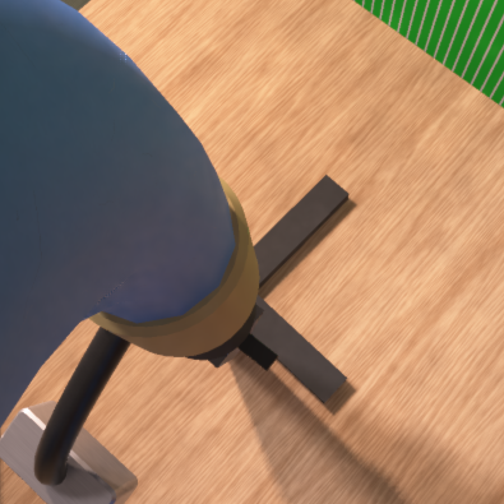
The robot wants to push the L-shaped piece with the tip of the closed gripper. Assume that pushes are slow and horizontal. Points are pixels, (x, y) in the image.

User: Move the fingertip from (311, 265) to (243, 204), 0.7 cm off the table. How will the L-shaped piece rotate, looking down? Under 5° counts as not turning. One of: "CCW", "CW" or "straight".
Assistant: CCW
